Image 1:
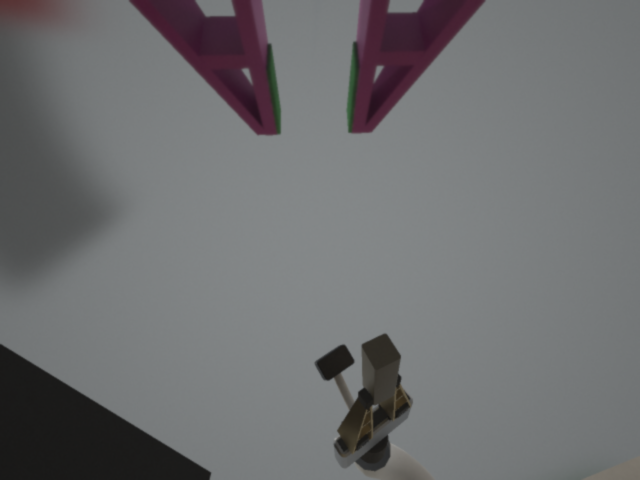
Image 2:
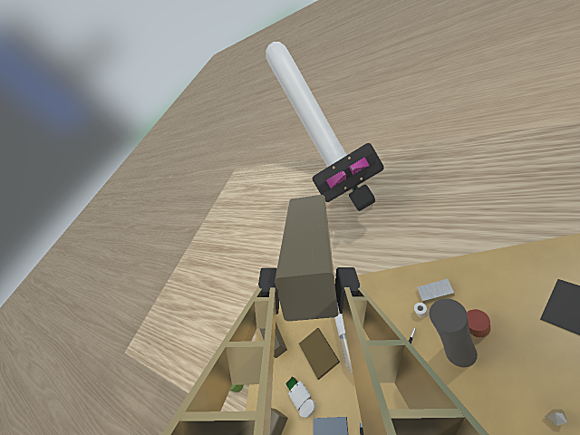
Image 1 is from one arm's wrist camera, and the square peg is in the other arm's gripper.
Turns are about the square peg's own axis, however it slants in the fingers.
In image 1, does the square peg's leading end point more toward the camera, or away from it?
Toward
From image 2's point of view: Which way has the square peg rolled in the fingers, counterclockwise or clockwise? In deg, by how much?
Counterclockwise, 9.7°
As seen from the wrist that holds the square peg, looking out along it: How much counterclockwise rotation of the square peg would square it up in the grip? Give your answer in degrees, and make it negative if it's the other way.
-9.7
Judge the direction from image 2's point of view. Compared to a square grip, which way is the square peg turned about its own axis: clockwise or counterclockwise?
Counterclockwise
